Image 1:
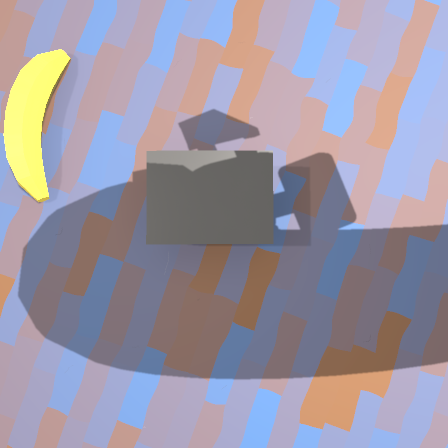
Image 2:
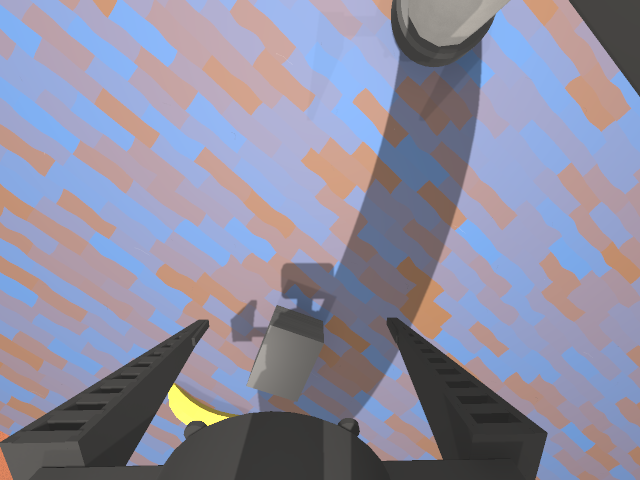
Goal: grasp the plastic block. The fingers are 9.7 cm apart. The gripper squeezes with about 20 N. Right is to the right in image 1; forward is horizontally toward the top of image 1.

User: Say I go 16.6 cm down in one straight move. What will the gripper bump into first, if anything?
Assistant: The table
